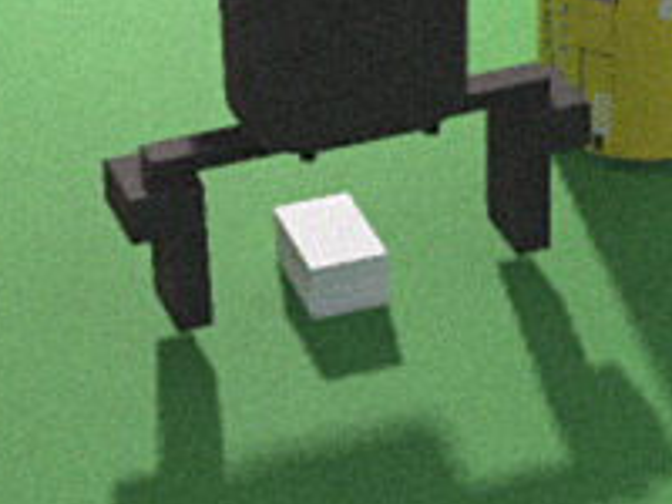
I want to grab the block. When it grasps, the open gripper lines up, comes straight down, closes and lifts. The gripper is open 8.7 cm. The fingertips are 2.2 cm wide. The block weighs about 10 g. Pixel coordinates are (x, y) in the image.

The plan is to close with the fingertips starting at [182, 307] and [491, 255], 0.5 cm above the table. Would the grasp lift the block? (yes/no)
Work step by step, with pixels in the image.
Way in: clear.
The fingers overlap it by 1.1 cm from their tips.
Width at the pads: 2.2 cm
Once gripped, the pads press on it head-on.
Weight: about 10 g
Center of mass: [330, 255], 0.9 cm horizontally from the middle of where it's gripped
The pads can hold that.
Answer: yes
